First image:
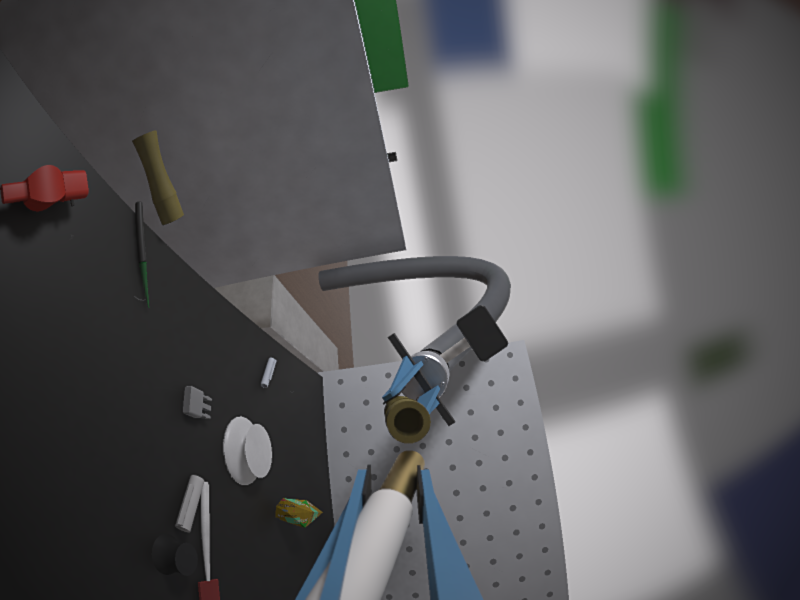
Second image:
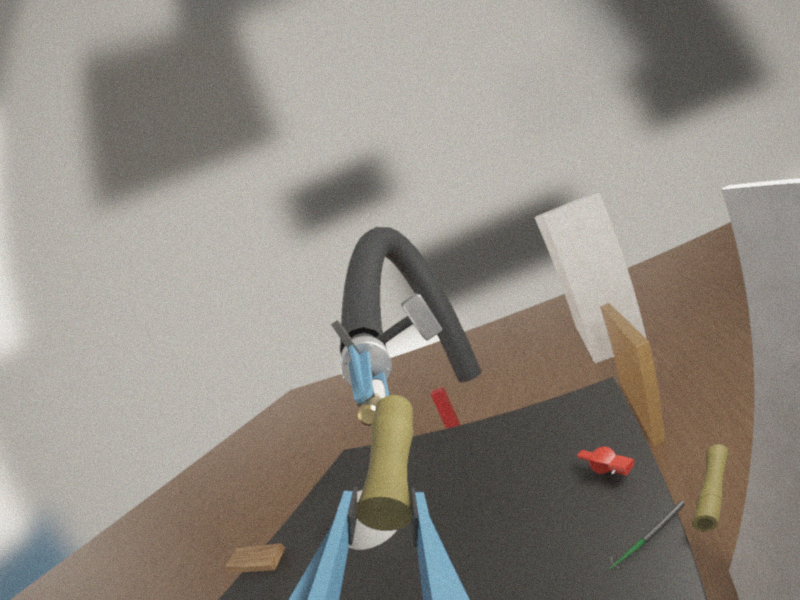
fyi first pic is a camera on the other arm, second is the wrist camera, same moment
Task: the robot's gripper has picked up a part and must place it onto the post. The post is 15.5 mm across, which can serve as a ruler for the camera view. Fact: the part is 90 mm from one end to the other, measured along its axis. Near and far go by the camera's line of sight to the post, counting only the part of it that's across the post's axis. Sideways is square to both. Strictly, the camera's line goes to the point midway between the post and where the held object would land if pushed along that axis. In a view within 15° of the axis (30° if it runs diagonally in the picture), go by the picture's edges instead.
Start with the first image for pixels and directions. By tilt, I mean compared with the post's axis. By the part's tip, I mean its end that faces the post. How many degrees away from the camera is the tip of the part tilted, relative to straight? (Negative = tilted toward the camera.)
-19°
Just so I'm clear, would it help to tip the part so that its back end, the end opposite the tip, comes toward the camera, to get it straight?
Yes
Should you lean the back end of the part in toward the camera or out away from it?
toward
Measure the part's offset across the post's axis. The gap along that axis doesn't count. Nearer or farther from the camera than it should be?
nearer
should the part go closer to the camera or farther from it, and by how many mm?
farther from the camera, 15.4 mm
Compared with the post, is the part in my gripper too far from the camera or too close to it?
It's too close to the camera.
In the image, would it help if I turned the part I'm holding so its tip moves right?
No
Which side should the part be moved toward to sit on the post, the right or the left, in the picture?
right
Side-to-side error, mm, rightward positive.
-10.9 mm
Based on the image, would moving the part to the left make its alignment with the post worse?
Yes
